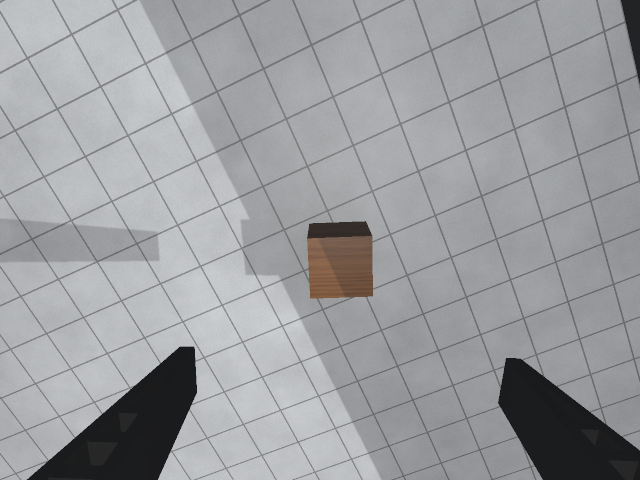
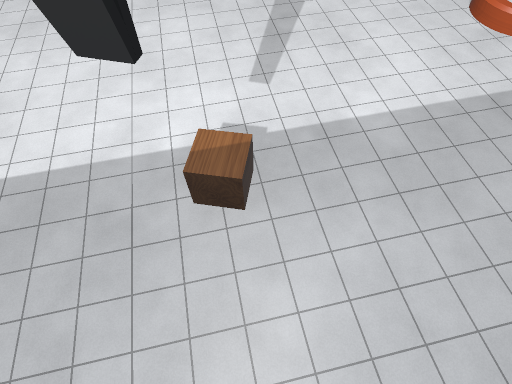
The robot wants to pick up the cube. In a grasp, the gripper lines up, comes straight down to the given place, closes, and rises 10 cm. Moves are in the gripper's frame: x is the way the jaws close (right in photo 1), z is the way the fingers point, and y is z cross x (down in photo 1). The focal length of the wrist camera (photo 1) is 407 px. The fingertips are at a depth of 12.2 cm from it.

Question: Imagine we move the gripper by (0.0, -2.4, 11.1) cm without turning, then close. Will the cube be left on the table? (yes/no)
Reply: no
